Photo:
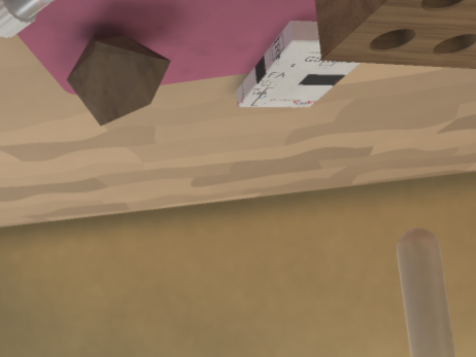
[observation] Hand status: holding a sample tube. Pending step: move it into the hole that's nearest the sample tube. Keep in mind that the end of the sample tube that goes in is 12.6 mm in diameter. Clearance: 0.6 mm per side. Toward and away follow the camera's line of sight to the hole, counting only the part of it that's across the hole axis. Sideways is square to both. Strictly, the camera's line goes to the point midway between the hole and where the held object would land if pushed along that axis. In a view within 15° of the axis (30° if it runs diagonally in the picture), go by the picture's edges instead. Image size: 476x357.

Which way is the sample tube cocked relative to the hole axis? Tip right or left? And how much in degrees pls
Left, 1.4°

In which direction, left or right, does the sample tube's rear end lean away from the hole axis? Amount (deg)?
Right, 1.4°

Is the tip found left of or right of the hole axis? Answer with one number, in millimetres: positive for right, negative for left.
0

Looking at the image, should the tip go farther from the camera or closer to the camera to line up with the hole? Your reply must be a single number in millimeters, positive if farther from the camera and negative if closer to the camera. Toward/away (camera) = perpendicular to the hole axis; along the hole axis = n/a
4

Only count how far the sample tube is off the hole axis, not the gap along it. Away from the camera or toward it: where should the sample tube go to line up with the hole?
Away from it
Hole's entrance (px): [393, 41]
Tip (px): [415, 228]
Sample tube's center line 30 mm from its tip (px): [428, 325]
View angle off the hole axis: 66.9°
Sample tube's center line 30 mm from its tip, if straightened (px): [425, 325]
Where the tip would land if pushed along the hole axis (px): [393, 35]
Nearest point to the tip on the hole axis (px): [414, 230]
